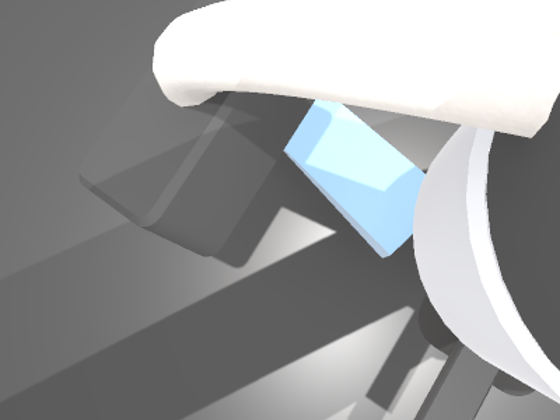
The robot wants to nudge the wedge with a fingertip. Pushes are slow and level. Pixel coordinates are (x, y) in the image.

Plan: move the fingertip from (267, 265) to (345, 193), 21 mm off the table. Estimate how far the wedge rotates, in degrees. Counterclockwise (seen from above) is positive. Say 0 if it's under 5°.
0
